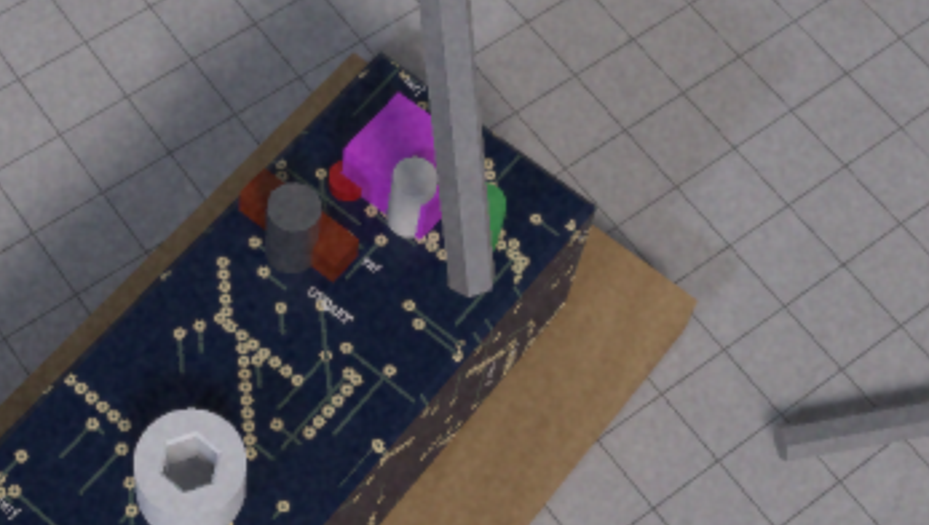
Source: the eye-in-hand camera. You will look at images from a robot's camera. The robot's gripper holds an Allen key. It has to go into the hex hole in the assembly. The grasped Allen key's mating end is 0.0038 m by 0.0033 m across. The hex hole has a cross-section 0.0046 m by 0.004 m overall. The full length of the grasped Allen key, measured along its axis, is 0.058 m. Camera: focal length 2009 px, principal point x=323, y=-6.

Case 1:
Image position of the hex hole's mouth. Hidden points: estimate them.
x=190, y=462
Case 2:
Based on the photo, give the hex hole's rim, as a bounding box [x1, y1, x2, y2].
[163, 435, 217, 488]
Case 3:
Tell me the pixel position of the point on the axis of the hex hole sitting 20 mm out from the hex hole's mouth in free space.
x=187, y=358
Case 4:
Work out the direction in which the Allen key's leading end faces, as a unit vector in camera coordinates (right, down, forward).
[0.11, 0.79, 0.60]
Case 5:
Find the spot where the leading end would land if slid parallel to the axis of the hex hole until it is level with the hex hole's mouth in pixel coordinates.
x=454, y=353
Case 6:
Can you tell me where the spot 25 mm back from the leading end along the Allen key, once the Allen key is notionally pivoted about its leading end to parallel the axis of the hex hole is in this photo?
x=512, y=116
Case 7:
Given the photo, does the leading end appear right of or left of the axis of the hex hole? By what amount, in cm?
right, 2.02 cm
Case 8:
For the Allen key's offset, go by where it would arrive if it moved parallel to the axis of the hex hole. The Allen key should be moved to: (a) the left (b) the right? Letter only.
a
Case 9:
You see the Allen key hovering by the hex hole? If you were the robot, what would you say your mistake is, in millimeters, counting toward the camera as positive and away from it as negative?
-12.1 mm
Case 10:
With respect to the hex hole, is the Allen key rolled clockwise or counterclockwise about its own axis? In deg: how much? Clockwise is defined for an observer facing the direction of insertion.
0 degrees
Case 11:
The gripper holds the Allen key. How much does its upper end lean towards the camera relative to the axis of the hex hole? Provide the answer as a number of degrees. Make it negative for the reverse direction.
-18
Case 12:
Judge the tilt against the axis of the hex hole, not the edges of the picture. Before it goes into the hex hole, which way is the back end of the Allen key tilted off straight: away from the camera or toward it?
The back end is tilted 18° away from the camera.
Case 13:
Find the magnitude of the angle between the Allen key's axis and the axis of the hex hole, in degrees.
21 degrees
